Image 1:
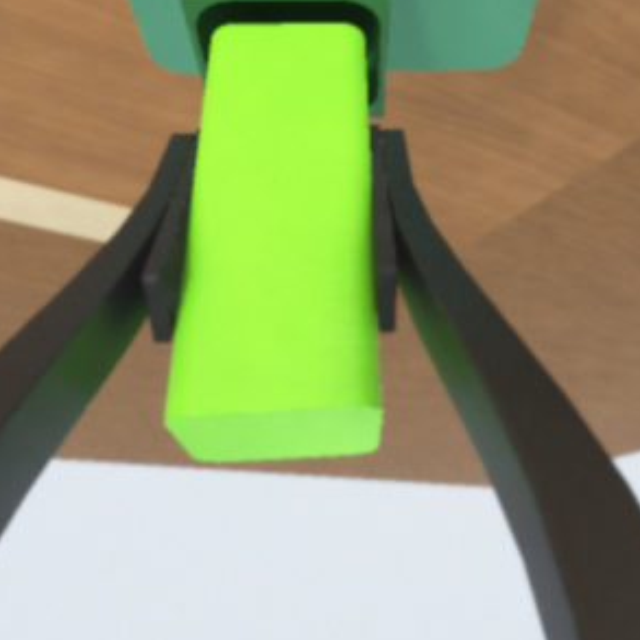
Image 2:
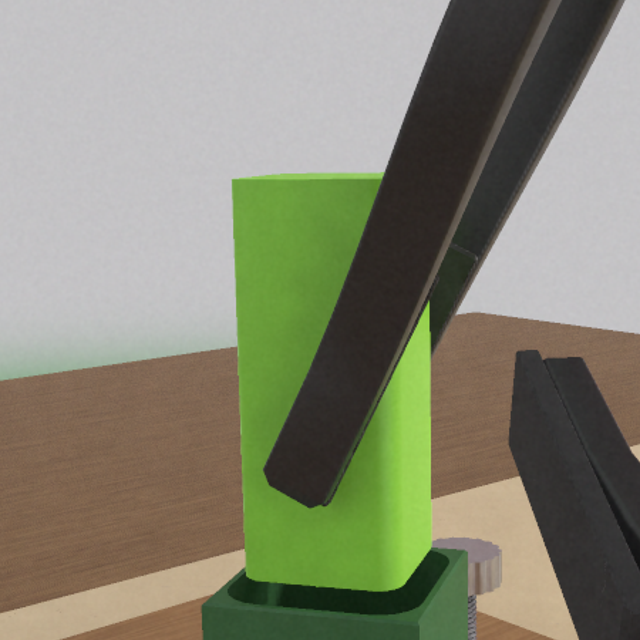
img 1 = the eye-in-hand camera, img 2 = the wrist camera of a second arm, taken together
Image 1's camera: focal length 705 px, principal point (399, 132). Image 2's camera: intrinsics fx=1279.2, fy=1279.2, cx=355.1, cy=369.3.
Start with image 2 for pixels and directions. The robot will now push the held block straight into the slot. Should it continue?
Yes. It's lined up and straight, so push it straight in.
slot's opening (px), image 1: (293, 63)
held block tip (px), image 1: (292, 74)
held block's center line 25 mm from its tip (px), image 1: (288, 200)
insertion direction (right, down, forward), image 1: [-0.06, -0.81, 0.58]
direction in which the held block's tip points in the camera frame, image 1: [-0.06, -0.81, 0.58]
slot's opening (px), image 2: (341, 574)
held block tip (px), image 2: (341, 559)
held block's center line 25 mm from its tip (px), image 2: (337, 401)
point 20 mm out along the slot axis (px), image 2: (338, 449)
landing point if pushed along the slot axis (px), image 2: (341, 574)
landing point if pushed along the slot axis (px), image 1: (293, 63)
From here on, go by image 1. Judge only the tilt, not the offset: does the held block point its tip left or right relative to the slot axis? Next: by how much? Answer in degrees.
0 degrees
